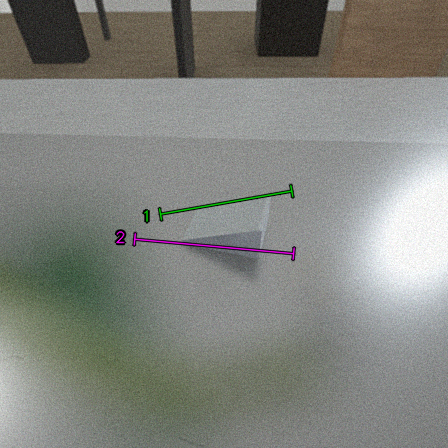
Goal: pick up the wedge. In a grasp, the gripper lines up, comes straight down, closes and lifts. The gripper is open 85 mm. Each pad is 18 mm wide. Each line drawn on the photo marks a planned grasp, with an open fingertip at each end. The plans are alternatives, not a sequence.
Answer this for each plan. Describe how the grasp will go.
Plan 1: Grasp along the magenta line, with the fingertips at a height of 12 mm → It slips out as the fingers close.
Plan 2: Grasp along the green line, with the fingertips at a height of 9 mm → It slips out of the fingers as they lift.
